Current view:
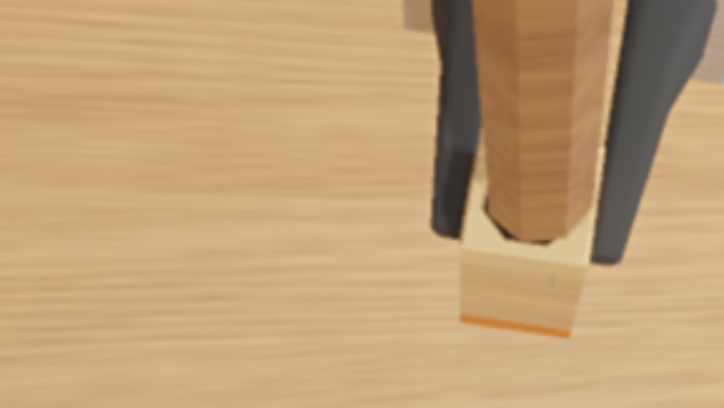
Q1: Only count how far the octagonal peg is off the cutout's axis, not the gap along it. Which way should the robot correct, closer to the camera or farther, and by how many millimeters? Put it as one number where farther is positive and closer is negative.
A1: +2.4 mm
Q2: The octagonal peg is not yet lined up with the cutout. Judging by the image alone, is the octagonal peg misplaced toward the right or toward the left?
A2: Toward the right
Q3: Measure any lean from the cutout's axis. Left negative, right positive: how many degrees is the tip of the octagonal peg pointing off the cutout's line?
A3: 2°
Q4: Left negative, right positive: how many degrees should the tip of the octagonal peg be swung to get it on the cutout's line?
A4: -2°
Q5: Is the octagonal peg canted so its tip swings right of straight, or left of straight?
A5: Right
